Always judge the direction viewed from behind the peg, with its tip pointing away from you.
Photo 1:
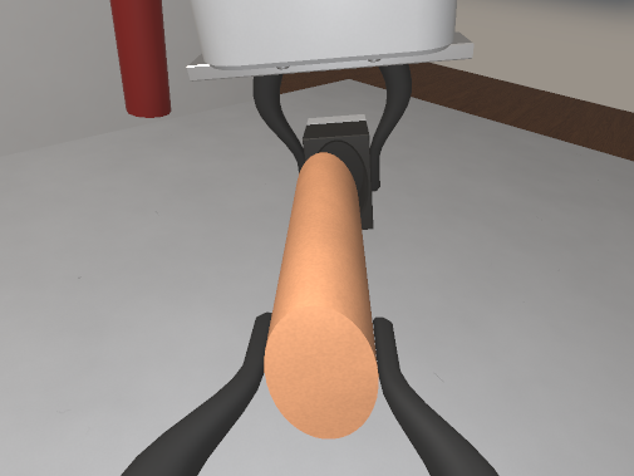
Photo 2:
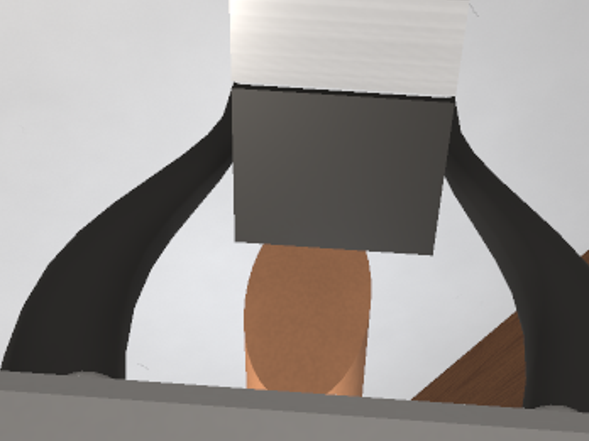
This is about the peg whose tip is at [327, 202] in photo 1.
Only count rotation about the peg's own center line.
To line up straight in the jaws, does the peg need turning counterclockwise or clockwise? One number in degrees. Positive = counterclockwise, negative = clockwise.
-8.6
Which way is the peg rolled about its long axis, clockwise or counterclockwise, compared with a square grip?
counterclockwise
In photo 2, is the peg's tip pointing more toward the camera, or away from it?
toward
